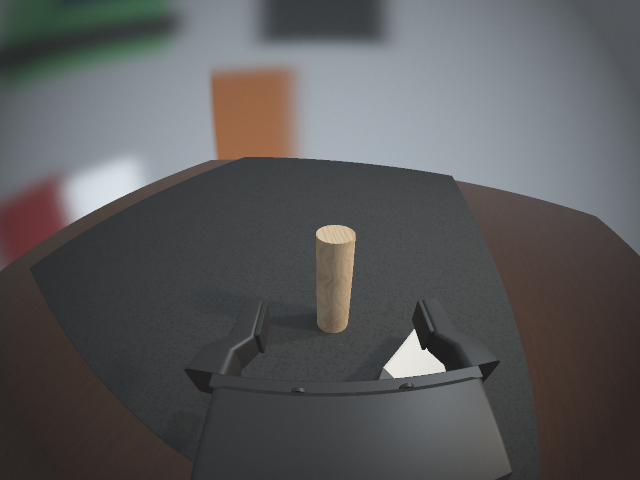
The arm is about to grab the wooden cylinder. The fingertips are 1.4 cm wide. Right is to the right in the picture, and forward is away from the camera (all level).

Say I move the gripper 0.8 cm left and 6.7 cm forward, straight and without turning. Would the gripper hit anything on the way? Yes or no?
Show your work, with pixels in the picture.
Path of the gripper's tip: [343, 312] to [324, 241]
Height above the table: 9.3 cm to 9.3 cm
Nothing is in the way.
Answer: No

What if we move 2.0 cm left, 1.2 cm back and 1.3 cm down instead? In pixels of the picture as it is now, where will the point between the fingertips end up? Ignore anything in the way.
[301, 350]

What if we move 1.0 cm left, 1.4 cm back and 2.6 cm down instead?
[322, 366]

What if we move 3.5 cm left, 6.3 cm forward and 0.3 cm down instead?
[284, 248]

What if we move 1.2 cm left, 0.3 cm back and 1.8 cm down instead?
[318, 341]
